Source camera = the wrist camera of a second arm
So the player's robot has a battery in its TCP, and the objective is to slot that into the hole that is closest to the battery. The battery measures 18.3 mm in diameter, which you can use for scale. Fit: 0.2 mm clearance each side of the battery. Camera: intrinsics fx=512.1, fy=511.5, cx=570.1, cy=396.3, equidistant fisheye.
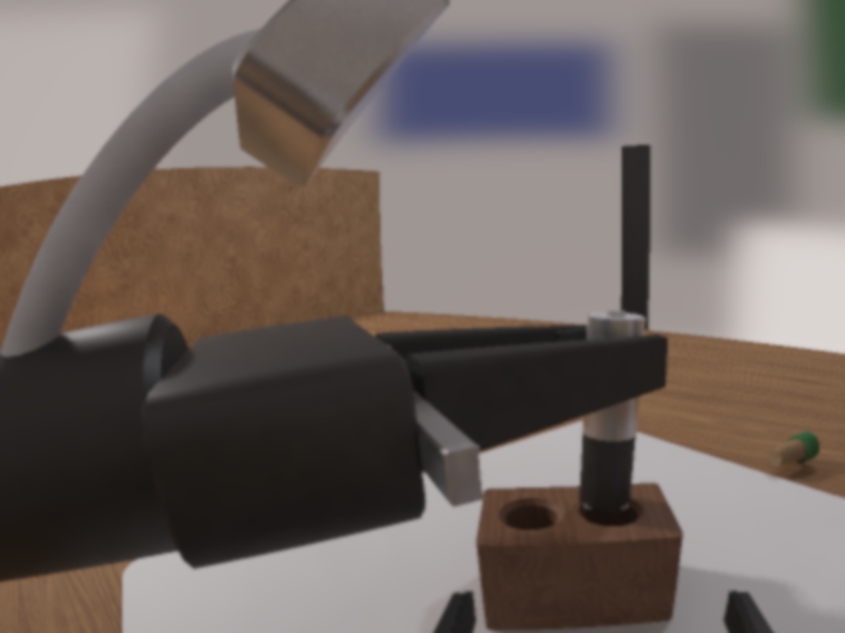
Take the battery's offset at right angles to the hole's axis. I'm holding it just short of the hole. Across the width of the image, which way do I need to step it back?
To the right.
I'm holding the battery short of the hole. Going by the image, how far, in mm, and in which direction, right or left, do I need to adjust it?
2.6 mm, right
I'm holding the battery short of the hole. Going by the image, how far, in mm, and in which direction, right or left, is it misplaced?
2.6 mm, left
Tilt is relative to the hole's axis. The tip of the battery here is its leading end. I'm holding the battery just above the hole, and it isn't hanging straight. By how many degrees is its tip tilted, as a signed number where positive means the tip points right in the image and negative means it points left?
-2°
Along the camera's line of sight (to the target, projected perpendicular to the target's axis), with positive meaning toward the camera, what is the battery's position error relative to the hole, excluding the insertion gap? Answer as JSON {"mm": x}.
{"mm": -3.5}
